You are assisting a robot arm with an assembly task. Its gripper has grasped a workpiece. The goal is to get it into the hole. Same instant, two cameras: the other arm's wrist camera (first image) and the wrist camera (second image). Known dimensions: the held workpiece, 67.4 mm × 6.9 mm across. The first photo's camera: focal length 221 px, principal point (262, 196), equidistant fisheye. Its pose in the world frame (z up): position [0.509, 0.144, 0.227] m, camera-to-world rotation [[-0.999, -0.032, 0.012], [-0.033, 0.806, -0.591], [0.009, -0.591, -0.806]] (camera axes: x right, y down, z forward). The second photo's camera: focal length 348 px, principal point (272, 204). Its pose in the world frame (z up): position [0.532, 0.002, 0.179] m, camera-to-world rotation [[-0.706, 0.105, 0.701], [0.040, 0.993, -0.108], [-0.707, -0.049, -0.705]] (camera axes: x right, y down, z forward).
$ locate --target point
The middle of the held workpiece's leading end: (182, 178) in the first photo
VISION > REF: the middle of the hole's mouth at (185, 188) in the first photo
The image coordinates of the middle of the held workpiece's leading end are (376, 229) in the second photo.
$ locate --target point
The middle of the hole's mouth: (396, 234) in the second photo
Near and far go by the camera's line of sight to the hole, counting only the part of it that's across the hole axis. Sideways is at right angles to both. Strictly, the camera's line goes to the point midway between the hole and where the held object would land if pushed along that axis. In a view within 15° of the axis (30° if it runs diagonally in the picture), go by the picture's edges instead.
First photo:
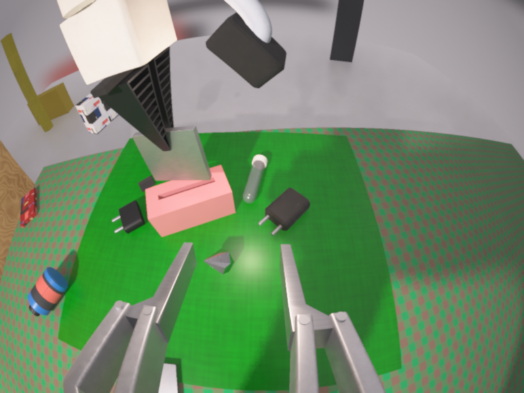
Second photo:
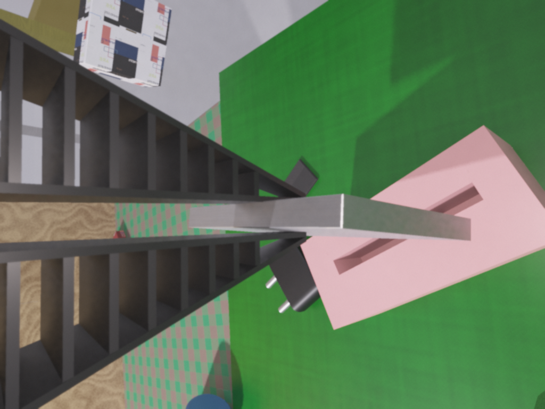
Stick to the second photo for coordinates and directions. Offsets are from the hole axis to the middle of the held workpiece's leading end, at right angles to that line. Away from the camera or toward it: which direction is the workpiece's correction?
Toward the camera.
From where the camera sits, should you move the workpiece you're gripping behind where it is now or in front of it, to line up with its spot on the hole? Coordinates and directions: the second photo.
In front
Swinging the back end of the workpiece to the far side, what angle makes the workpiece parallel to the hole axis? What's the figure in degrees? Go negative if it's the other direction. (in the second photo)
-6
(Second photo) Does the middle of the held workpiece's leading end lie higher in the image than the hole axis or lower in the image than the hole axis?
higher
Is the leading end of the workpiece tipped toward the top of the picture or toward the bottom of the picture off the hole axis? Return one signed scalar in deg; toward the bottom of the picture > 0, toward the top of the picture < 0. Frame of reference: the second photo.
+4
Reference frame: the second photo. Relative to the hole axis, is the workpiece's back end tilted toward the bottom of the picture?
no
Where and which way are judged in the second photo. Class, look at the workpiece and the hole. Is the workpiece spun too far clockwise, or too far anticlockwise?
clockwise
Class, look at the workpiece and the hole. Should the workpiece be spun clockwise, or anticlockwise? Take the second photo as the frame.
anticlockwise
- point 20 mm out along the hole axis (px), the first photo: (181, 176)
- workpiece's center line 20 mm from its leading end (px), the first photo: (175, 164)
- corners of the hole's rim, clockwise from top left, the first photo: (157, 195), (213, 177), (215, 181), (158, 200)
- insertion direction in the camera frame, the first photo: [-0.01, 0.59, 0.81]
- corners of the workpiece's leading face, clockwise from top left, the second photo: (313, 221), (471, 218), (471, 241), (312, 236)
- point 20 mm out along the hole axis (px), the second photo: (372, 235)
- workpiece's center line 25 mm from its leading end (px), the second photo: (333, 224)
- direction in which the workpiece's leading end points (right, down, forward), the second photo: [0.77, 0.11, 0.63]
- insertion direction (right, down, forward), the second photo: [0.71, 0.05, 0.71]
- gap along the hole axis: 14.6 mm
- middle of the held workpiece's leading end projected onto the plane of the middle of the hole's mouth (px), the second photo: (394, 229)
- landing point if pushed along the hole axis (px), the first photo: (185, 186)
